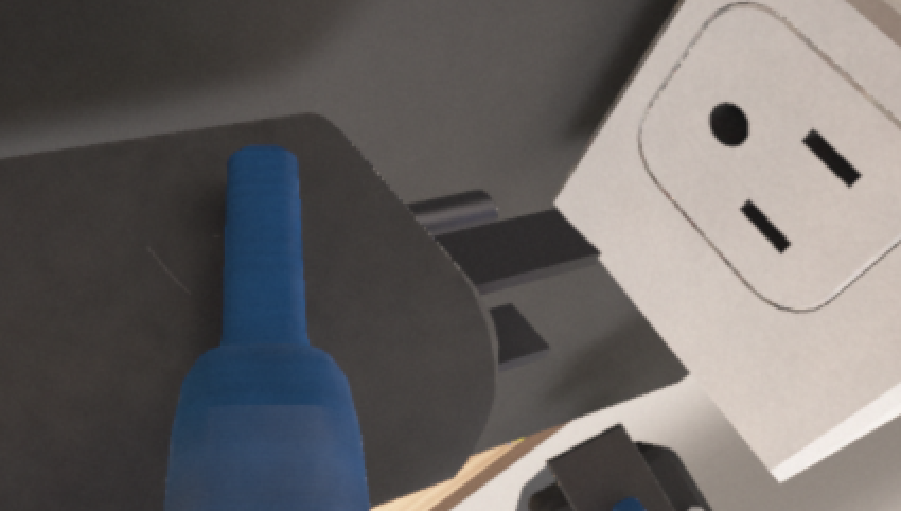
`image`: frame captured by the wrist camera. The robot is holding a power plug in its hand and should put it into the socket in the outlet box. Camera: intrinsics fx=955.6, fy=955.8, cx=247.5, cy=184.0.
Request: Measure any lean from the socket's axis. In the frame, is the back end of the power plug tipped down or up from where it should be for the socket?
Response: up
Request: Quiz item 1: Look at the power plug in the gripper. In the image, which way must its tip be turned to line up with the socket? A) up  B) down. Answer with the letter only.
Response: A
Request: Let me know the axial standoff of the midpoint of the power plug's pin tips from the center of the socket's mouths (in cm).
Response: 3.8
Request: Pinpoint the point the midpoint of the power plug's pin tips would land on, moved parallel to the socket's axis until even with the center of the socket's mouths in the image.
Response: [776, 152]
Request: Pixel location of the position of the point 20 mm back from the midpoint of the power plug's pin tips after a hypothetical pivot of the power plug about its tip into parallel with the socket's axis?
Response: [350, 313]
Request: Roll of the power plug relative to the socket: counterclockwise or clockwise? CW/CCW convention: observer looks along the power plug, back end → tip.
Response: Counterclockwise
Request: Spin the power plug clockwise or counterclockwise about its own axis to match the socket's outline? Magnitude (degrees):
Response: 11° clockwise
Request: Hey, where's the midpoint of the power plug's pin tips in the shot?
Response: [520, 248]
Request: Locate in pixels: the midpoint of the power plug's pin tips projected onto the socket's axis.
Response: [511, 256]
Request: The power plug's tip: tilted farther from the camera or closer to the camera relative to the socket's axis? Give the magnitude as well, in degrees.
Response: 4° farther
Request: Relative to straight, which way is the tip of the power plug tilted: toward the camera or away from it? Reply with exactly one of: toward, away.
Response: away
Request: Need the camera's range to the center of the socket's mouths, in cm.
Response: 12.6 cm
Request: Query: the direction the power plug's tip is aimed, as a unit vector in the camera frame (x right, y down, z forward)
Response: [0.89, -0.16, 0.43]
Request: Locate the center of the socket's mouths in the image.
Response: [764, 160]
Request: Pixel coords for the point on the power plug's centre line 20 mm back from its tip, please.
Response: [350, 290]
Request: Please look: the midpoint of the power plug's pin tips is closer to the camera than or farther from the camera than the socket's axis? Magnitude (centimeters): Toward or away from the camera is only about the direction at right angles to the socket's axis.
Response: 0.2 cm closer
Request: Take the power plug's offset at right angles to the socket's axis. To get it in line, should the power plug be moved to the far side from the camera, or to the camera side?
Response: To the far side from the camera, 2 mm.
